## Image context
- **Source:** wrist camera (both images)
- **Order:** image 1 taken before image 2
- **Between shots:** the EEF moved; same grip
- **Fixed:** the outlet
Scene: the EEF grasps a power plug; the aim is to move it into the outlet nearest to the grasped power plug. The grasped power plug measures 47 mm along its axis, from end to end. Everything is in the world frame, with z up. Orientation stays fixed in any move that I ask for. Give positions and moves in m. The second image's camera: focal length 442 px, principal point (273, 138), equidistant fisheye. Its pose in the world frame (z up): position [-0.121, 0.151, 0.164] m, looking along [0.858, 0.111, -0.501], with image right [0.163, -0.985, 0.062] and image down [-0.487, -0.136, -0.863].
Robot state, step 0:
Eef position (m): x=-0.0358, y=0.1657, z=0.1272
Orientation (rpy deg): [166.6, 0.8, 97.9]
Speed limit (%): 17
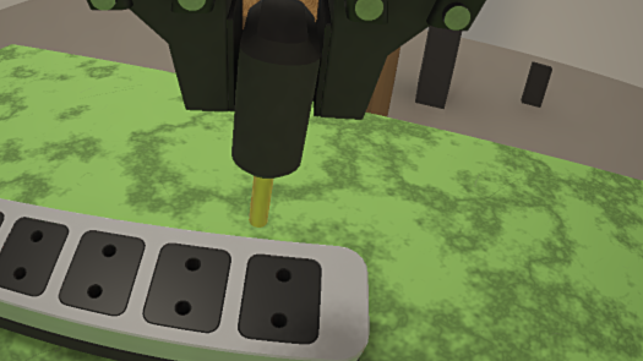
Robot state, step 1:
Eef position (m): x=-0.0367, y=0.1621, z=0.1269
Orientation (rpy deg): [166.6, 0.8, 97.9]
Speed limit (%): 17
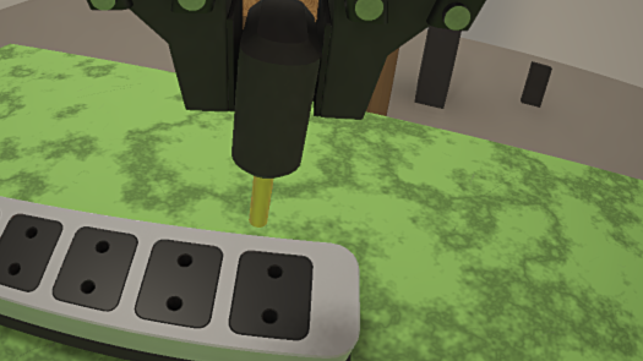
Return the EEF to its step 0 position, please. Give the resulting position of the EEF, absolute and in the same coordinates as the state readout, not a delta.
x=-0.0358, y=0.1657, z=0.1272
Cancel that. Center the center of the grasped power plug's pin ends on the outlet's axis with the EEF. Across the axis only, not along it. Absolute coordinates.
x=-0.0324, y=0.1571, z=0.1278
